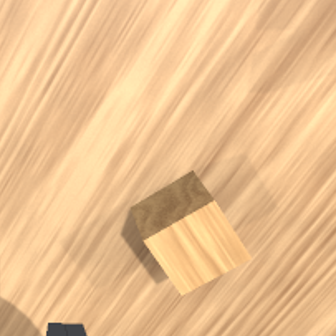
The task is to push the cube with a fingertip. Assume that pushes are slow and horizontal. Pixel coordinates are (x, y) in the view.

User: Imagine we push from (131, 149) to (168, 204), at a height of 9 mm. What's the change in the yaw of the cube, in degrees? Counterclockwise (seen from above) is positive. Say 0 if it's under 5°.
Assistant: 0
